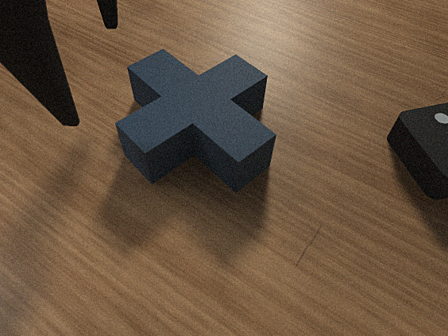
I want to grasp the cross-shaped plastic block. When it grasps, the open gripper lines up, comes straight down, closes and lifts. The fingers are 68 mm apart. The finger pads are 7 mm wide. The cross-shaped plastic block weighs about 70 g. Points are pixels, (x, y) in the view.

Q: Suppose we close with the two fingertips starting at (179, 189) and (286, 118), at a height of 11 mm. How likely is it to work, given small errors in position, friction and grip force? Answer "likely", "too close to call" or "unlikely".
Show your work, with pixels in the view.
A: Way in: clear.
The fingers overlap it by 13 mm from their tips.
Width at the pads: 23 mm
Once gripped, the pads press on it head-on.
Weight: about 70 g
Center of mass: (196, 115), 30 mm horizontally from the middle of where it's gripped
The pads can hold that.
Answer: likely
